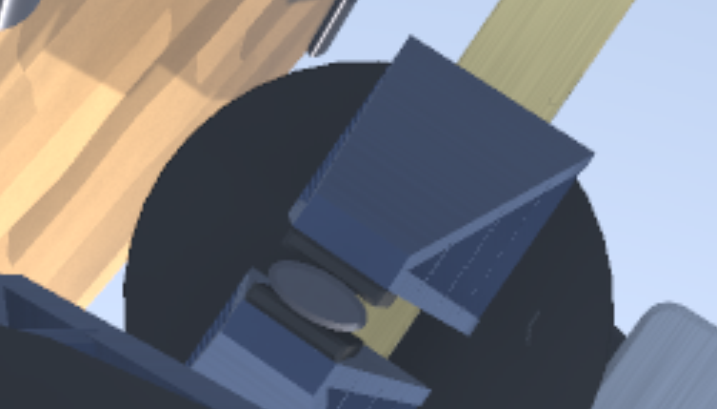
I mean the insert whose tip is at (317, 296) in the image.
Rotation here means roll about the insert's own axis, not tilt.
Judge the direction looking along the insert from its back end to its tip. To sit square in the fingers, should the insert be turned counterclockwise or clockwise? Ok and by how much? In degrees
Counterclockwise, 3.9 degrees
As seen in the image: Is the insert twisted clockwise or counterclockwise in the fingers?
Counterclockwise
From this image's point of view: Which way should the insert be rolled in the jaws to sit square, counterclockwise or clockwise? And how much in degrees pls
Clockwise, 3.9 degrees
